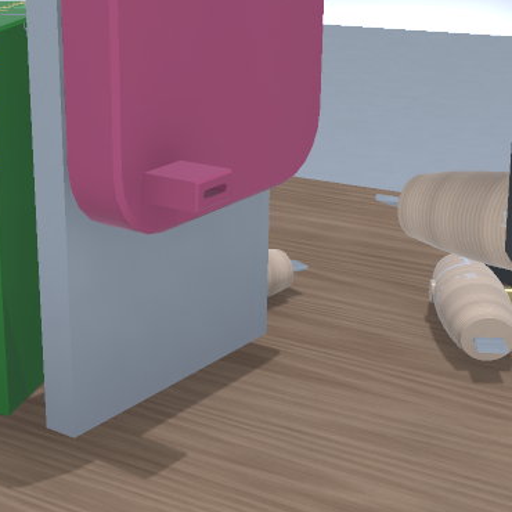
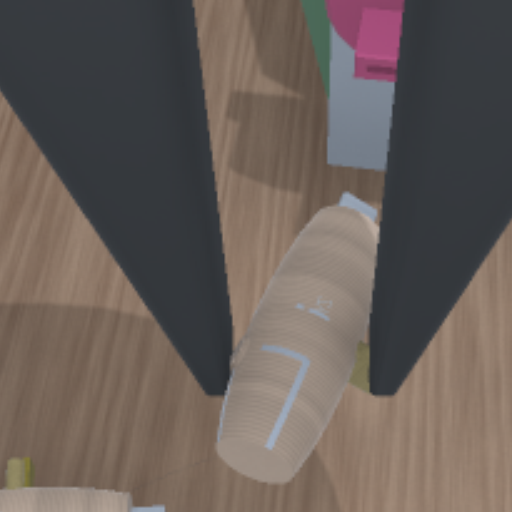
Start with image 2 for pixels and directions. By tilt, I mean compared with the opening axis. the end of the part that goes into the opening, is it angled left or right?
right

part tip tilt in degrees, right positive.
9.5

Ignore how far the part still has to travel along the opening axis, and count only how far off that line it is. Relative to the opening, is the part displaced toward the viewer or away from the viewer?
Toward the viewer

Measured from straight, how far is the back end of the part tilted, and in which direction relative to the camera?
3.0°, toward the camera

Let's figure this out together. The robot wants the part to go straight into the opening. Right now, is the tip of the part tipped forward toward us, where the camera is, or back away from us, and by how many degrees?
Back away from us, 3.0 degrees.

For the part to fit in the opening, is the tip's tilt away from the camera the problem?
Yes

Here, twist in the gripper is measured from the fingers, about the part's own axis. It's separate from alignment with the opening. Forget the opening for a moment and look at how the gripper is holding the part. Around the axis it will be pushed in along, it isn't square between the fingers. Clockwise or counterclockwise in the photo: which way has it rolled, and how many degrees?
clockwise, 25.6 degrees

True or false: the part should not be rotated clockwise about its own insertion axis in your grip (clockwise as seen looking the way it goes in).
True

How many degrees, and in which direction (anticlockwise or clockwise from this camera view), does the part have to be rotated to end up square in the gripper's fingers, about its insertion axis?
25.6°, anticlockwise

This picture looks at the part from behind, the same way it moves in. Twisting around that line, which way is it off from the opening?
Clockwise.

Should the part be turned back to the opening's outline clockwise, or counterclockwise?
counterclockwise

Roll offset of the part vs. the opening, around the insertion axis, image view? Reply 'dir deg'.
cw 24.5
